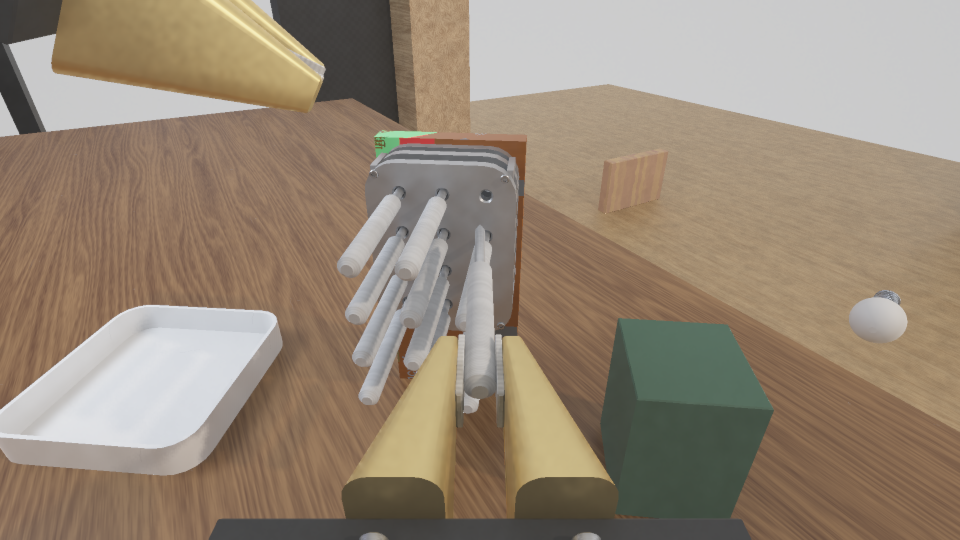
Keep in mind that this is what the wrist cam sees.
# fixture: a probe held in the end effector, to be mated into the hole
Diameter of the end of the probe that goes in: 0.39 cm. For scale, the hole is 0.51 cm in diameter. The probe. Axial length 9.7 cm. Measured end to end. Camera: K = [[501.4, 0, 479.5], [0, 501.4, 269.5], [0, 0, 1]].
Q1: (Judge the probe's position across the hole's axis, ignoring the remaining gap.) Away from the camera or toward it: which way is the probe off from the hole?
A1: away
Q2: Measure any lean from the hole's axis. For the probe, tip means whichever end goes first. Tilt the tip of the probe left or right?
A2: Right
